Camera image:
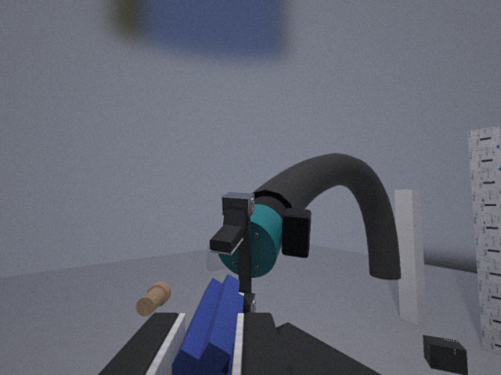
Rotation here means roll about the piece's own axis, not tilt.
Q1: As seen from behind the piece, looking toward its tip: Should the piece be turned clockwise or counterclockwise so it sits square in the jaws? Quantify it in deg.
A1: 31° counterclockwise
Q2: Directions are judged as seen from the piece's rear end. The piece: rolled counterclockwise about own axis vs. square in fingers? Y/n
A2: no
